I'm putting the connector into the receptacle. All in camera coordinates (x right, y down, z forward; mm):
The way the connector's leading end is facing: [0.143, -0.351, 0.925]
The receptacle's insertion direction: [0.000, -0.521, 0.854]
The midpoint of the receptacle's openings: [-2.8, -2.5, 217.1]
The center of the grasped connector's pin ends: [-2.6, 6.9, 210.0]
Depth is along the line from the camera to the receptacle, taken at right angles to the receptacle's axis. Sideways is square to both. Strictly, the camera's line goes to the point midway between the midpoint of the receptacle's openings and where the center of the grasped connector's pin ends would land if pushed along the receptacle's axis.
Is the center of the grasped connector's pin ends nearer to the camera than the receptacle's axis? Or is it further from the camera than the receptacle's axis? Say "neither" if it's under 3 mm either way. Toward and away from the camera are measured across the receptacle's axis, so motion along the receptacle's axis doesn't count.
further
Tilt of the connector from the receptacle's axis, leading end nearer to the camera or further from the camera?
further
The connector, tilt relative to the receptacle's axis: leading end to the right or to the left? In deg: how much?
right, 8°
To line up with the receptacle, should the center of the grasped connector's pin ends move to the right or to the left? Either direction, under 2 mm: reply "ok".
ok
